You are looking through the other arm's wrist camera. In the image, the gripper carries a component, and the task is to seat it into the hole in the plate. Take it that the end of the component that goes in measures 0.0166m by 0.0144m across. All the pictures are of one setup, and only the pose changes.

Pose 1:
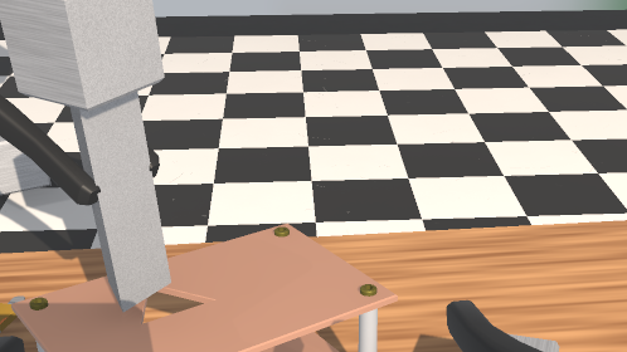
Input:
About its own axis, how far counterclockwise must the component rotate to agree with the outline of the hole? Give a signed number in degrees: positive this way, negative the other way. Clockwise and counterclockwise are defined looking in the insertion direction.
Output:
-19
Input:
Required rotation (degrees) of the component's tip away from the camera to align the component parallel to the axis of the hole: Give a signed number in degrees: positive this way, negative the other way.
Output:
-1
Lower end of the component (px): (134, 292)
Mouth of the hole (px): (168, 301)
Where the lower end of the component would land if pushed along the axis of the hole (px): (136, 304)
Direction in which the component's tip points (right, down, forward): [0.05, 0.84, 0.54]

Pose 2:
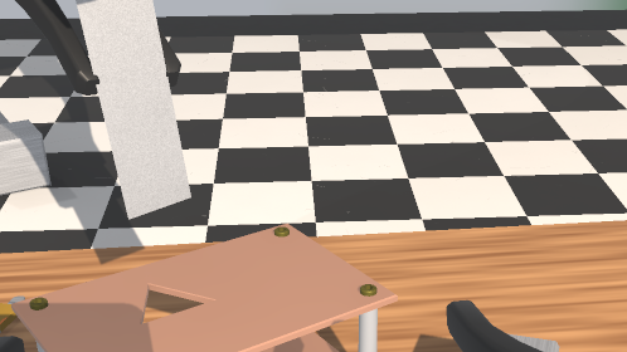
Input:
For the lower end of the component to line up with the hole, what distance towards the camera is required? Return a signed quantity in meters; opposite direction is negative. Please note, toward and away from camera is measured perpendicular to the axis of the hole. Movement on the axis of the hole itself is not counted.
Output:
0.0029
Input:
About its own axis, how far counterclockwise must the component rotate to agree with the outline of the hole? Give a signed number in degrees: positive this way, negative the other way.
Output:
0
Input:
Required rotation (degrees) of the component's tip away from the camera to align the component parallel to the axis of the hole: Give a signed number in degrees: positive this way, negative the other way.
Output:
-1
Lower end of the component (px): (152, 202)
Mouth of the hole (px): (168, 301)
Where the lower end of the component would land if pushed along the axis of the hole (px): (163, 296)
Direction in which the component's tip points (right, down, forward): [0.08, 0.83, 0.55]

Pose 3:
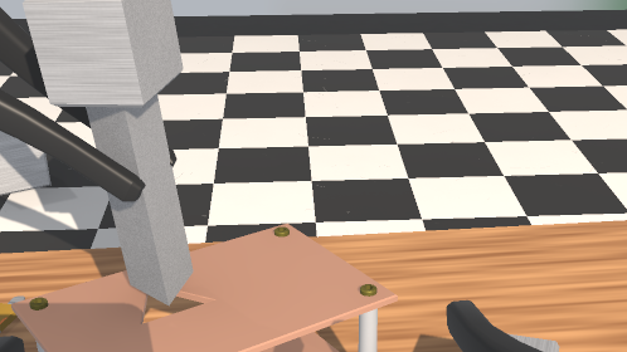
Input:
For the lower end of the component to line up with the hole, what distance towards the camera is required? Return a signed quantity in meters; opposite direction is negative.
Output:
0.0041
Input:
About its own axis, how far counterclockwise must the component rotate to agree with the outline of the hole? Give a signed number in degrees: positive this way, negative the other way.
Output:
-41
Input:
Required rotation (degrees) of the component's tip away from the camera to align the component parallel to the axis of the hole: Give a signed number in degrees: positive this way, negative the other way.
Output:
-2
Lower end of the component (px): (164, 287)
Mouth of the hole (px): (168, 301)
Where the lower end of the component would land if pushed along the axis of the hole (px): (165, 294)
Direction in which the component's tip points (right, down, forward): [0.08, 0.83, 0.56]
